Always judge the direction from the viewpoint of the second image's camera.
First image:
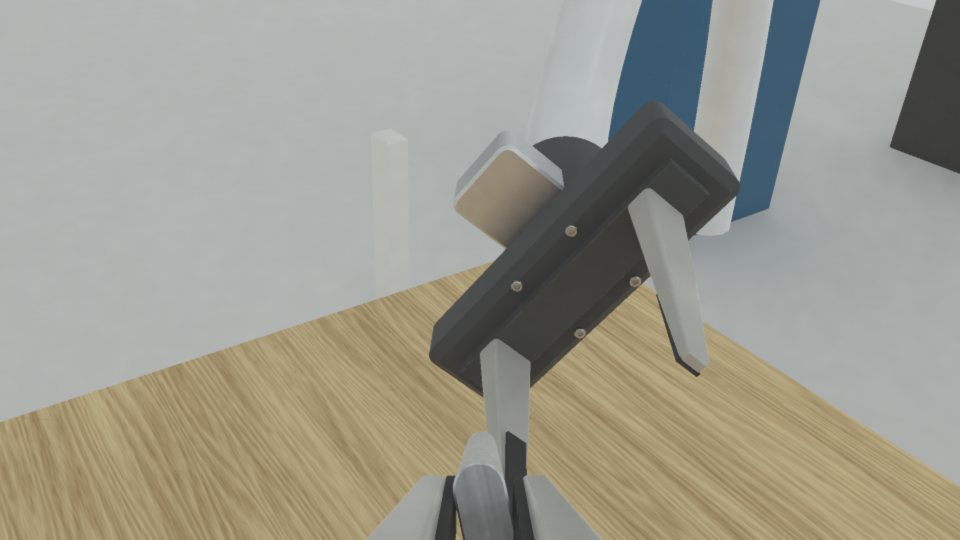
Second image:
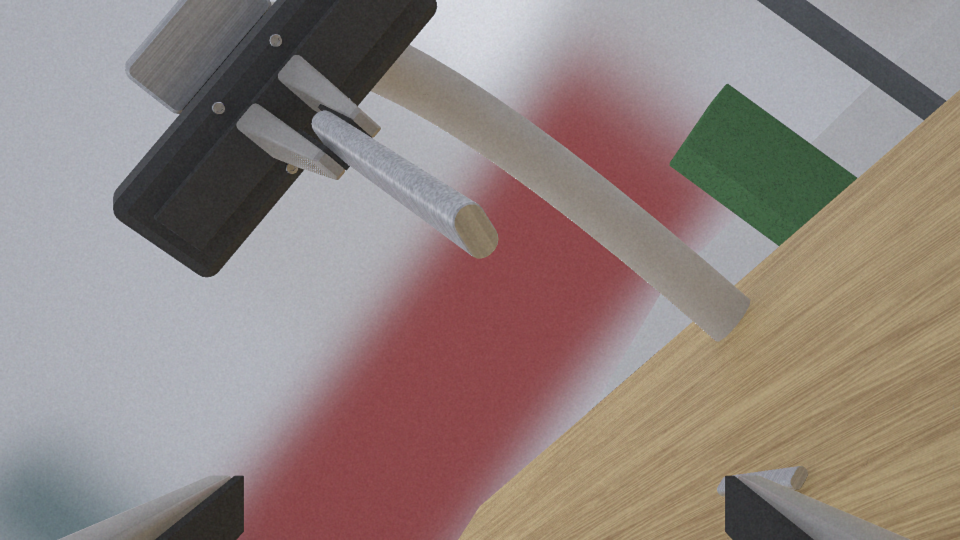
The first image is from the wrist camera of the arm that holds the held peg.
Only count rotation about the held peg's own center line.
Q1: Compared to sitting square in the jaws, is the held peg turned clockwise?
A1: Yes
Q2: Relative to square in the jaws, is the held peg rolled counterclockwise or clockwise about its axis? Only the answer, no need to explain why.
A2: Clockwise
